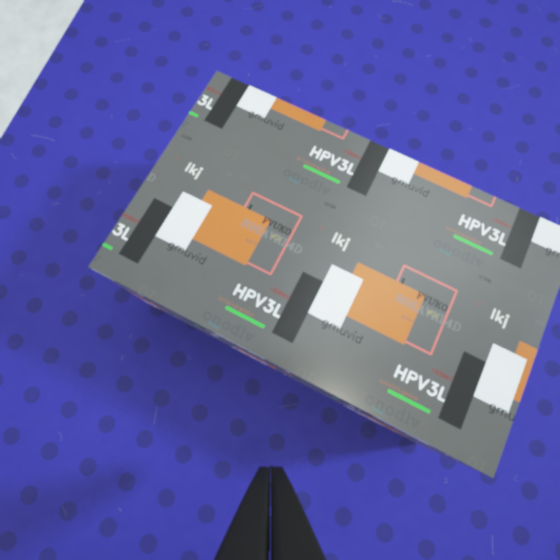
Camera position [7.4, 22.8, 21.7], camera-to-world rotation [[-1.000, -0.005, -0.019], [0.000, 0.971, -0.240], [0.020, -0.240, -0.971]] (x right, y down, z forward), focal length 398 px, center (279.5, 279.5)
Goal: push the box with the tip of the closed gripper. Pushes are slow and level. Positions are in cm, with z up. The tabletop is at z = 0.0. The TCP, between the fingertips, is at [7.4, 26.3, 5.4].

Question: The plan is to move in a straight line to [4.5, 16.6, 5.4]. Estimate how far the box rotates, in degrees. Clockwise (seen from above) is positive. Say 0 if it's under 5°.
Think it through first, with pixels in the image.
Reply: The push goes from [270, 474] to [338, 231].
In the image, it goes mostly up.
The center of mass is at [326, 273]. Projected to the push's height, it's at [331, 263].
The push's line passes through the center of mass.
Pushing up, through the center of mass, slides it with almost no turn.
Answer: 0

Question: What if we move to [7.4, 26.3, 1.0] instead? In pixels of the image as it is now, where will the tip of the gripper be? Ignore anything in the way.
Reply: [271, 453]

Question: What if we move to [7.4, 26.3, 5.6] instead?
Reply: [270, 475]

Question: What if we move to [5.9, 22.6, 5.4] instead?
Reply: [309, 374]

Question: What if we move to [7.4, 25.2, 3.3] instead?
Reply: [271, 436]

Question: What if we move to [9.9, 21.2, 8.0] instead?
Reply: [197, 329]
